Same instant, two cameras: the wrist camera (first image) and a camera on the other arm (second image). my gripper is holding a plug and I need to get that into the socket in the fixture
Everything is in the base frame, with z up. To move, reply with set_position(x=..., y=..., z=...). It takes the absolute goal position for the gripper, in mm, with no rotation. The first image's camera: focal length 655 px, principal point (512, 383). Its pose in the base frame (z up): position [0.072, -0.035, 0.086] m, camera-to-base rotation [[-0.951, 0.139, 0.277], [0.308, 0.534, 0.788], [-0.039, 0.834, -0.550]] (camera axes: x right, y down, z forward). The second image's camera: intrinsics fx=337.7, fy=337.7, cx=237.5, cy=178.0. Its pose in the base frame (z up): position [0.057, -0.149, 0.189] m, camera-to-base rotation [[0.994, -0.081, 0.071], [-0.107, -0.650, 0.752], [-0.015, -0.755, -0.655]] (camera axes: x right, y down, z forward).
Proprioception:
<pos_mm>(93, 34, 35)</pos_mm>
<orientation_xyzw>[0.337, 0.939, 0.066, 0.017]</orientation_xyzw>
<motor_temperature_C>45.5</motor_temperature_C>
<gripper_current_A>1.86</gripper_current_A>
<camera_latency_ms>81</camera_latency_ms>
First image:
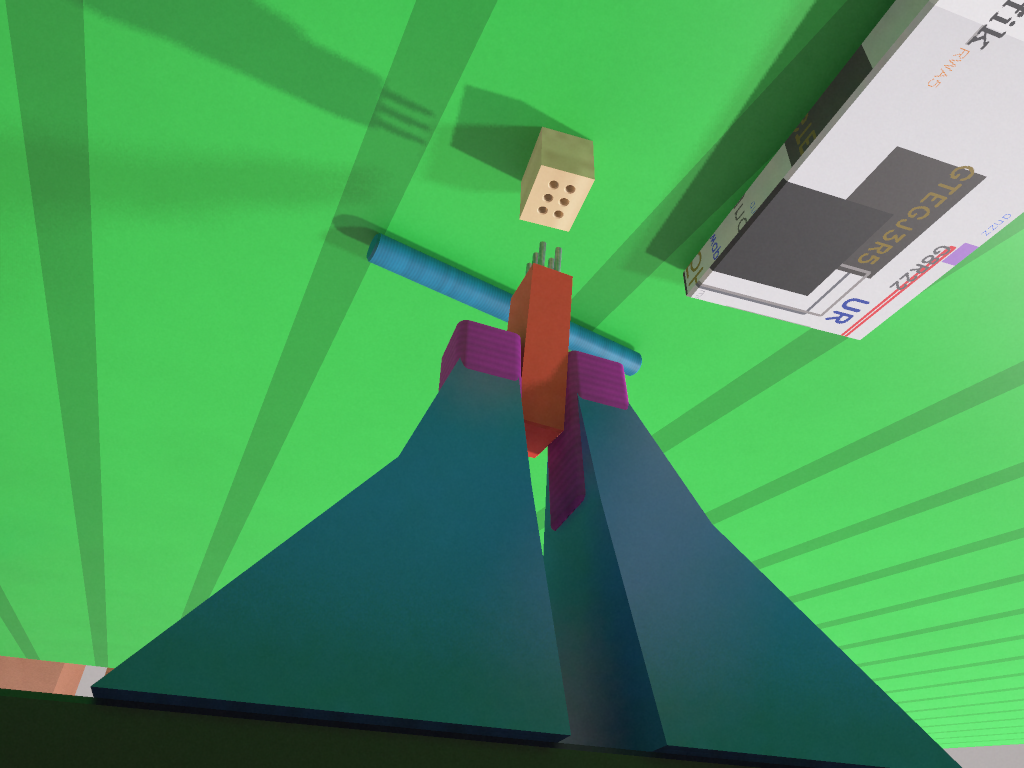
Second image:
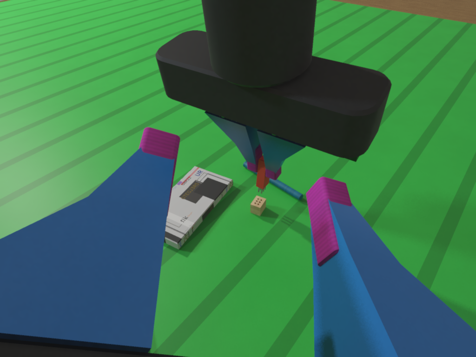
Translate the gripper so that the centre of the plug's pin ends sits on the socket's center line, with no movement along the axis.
set_position(x=90, y=29, z=35)
